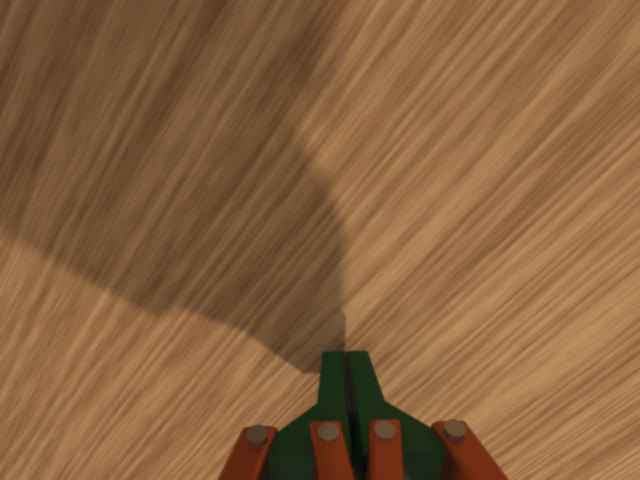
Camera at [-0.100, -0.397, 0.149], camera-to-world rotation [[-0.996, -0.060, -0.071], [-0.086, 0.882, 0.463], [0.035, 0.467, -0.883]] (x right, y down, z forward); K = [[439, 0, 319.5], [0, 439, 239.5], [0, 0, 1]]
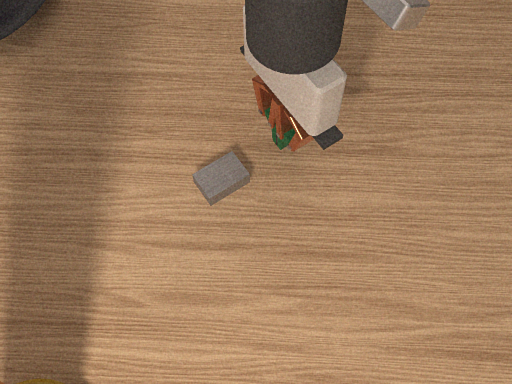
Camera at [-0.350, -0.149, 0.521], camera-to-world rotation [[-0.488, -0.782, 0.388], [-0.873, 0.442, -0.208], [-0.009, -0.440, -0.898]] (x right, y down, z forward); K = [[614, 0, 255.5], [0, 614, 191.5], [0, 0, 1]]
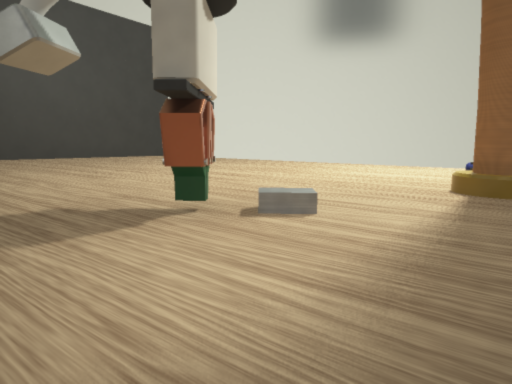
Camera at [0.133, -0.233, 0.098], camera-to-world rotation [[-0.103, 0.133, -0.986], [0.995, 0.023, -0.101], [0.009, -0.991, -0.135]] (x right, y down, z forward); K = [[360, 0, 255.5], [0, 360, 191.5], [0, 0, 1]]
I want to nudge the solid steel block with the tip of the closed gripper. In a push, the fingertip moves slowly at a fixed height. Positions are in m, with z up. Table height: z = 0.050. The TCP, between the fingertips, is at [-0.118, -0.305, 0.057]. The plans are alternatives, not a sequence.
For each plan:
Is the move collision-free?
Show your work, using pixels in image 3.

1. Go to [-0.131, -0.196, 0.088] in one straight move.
Path of the gripper's tip: [192, 199] to [345, 157]
Height above the table: 0.007 m to 0.038 m
Nothing is in the way.
Answer: Yes

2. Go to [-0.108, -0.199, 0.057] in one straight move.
Path of the gripper's tip: [192, 199] to [343, 205]
Height above the table: 0.007 m to 0.007 m
After 0.039 m, a finger hits the solid steel block at [258, 203].
Answer: No

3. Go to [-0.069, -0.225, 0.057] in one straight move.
Path of the gripper's tip: [192, 199] to [306, 216]
Height above the table: 0.007 m to 0.007 m
Nothing is in the way.
Answer: Yes

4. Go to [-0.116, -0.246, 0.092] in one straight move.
Path of the gripper's tip: [192, 199] to [274, 151]
Height above the table: 0.007 m to 0.042 m
Nothing is in the way.
Answer: Yes
